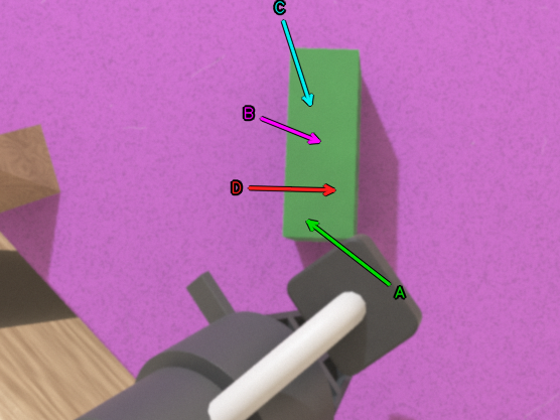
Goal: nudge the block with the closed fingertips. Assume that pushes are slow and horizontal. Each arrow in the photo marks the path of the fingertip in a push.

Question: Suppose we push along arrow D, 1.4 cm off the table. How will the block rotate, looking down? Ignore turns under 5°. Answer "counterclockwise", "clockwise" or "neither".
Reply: counterclockwise
